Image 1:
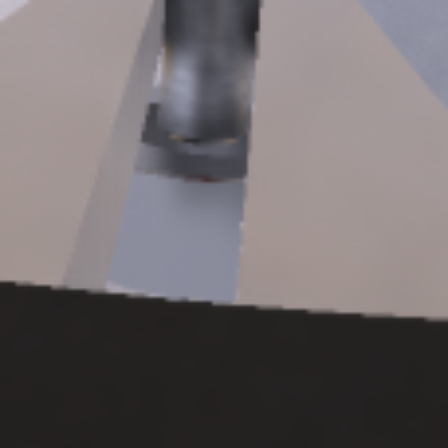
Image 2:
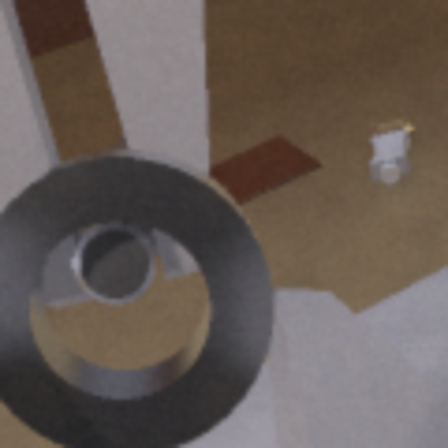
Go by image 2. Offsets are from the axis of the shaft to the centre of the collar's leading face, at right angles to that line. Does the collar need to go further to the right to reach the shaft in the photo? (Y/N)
N
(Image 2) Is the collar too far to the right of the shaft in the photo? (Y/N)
Y
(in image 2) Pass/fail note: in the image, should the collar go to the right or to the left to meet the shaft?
To the left
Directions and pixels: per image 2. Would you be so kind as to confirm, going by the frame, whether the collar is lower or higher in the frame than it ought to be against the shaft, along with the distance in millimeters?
Lower, 2.7 mm
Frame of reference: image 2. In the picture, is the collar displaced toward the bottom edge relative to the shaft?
Yes
